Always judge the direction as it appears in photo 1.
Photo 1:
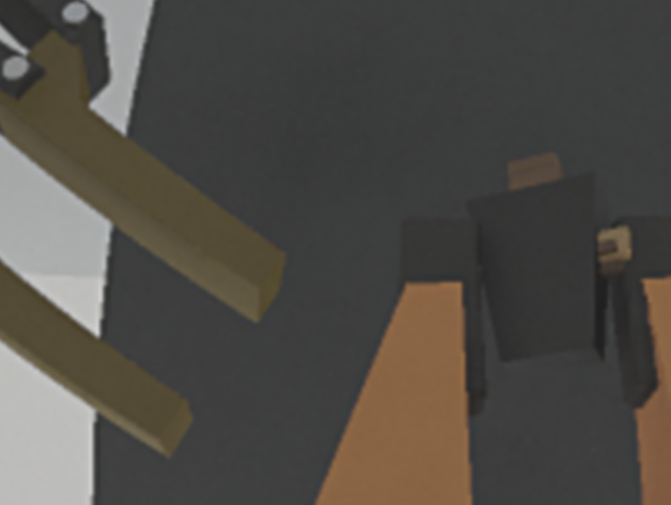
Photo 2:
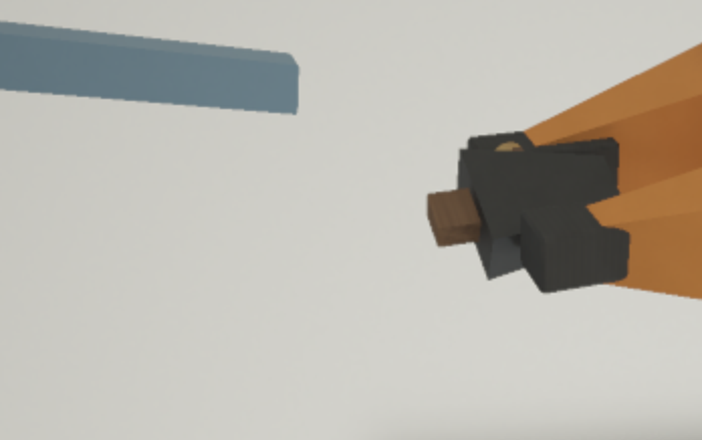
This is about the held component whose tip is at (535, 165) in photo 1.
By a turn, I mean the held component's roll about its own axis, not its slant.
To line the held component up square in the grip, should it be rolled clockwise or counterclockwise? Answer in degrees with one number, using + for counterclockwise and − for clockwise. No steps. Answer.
-23
